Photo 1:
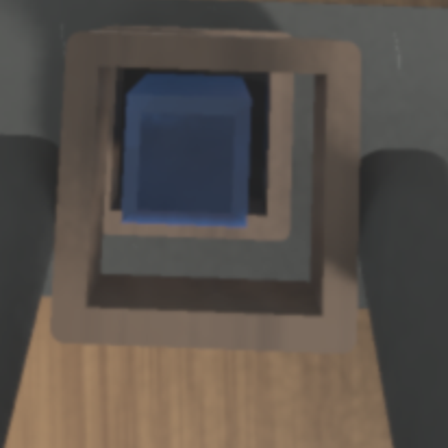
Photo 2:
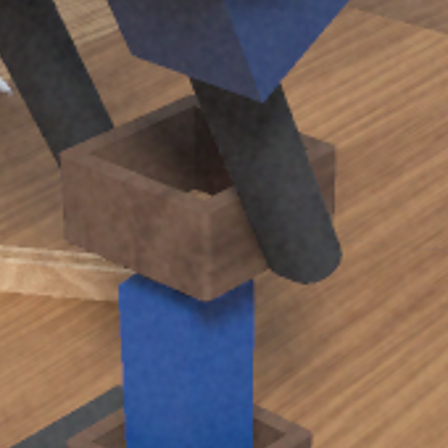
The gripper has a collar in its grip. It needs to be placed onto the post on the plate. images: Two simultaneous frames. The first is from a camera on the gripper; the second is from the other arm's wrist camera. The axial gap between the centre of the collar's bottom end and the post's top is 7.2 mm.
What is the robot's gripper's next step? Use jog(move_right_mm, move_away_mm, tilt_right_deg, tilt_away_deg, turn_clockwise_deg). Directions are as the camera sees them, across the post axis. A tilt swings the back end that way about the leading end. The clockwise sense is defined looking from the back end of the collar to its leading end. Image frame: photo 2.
jog(-2.4, 1.7, 0, 0, 0)
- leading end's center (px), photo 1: (209, 169)
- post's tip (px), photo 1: (186, 162)
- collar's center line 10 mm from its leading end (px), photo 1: (208, 182)
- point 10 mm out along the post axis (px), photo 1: (183, 175)
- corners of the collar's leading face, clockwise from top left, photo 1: (84, 29), (344, 39), (339, 314), (68, 304)
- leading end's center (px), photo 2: (199, 236)
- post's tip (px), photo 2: (185, 272)
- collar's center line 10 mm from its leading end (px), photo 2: (198, 178)
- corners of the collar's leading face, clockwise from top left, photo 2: (61, 240), (193, 176), (337, 232), (206, 304)
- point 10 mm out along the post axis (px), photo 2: (184, 216)
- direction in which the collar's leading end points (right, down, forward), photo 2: [0.00, 0.77, 0.63]
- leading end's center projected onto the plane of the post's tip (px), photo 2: (200, 277)
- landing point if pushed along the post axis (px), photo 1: (209, 160)
